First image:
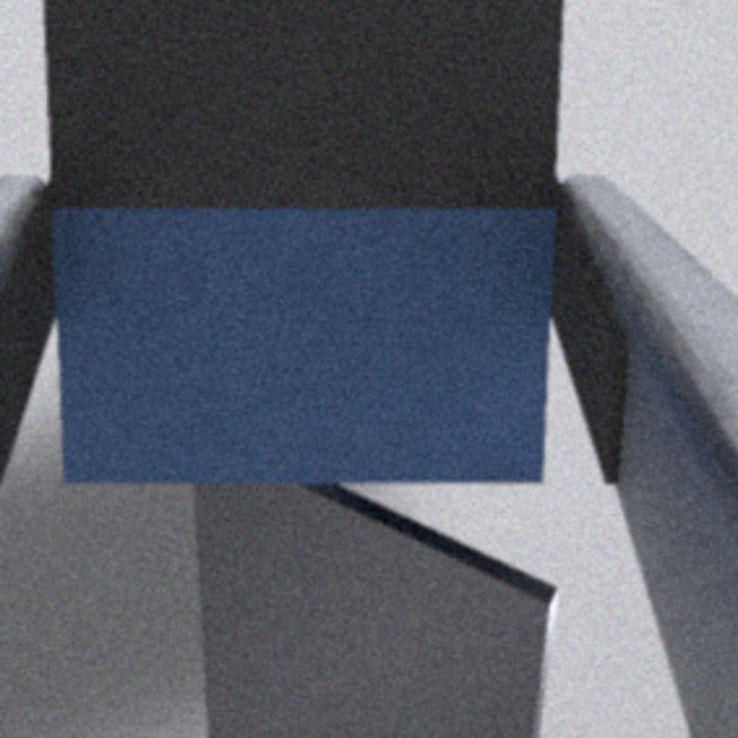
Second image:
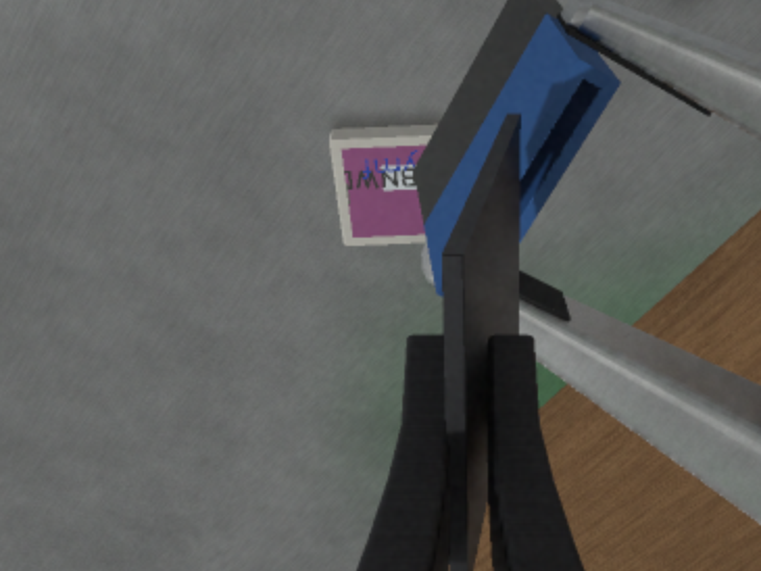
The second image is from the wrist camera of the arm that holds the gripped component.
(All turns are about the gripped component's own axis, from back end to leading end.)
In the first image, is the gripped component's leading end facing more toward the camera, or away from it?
Toward
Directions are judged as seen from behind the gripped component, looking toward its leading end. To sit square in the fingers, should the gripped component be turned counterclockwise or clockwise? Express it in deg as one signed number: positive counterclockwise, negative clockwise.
-0.6
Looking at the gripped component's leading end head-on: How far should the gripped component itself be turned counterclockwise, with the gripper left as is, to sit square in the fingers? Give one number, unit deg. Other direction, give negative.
0.6
